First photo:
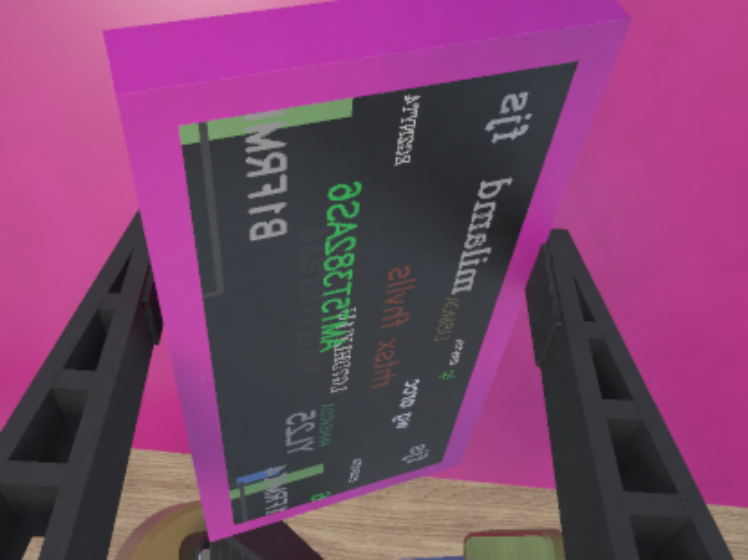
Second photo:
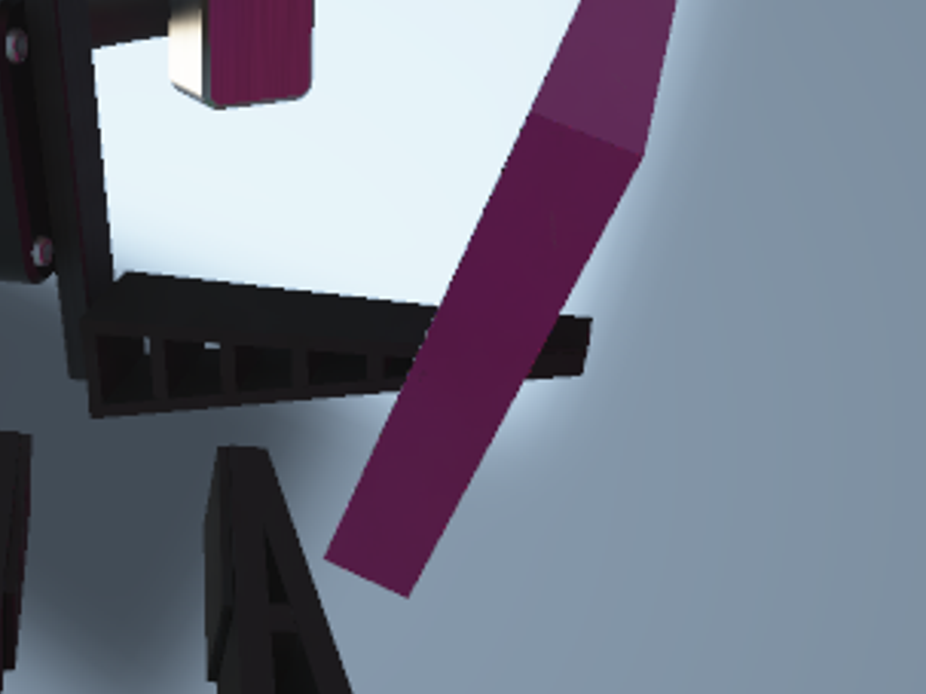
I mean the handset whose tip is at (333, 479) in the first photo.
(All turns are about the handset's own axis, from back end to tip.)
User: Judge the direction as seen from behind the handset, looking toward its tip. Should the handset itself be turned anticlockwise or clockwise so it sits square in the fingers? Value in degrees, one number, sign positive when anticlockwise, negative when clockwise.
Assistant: -20

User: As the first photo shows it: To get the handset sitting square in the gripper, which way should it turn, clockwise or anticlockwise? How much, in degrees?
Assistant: Clockwise, 20°
